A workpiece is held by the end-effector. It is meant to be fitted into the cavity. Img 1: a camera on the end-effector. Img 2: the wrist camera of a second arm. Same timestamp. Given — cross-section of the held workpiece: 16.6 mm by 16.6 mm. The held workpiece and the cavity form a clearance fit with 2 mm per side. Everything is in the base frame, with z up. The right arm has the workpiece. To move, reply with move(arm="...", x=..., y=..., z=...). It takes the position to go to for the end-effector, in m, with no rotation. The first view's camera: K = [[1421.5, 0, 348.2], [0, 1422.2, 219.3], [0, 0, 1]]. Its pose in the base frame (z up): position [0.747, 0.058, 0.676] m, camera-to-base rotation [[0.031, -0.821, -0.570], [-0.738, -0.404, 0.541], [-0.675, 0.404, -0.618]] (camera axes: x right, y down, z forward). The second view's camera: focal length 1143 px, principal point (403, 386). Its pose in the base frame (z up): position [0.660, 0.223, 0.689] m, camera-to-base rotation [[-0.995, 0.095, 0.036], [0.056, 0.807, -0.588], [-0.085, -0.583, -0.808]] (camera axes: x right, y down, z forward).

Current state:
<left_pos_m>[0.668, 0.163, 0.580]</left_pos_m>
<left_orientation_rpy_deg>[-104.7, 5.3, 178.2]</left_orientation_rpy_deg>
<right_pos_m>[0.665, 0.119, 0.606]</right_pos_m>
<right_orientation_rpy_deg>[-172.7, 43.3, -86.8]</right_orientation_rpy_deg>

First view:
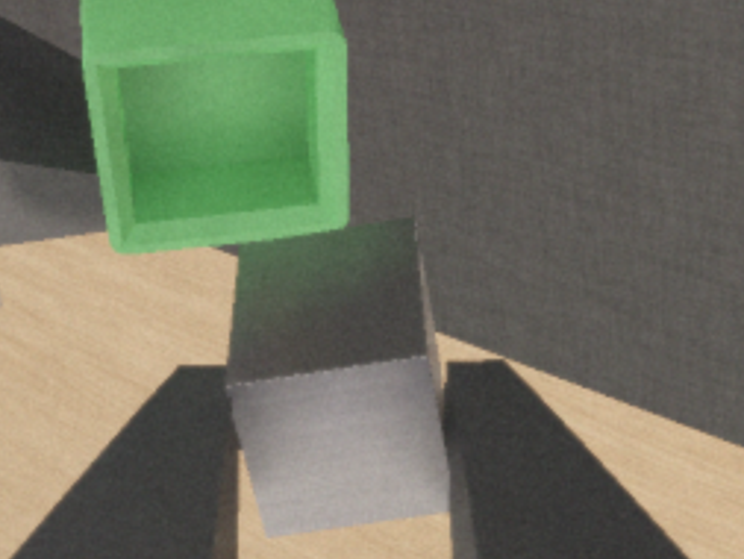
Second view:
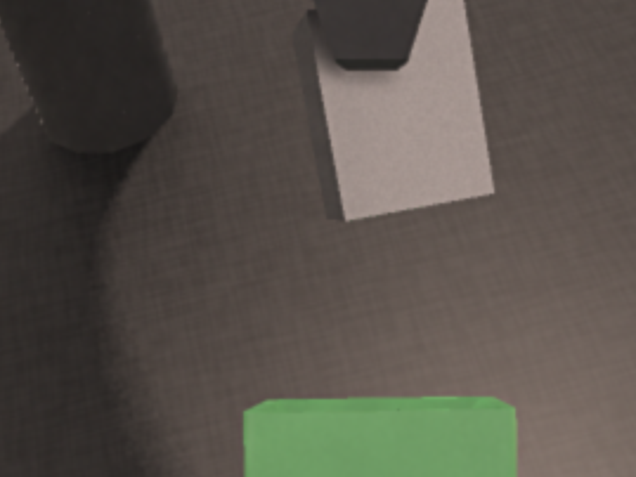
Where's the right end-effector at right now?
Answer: [0.665, 0.119, 0.606]
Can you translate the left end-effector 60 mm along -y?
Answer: move(arm="left", x=0.668, y=0.103, z=0.580)
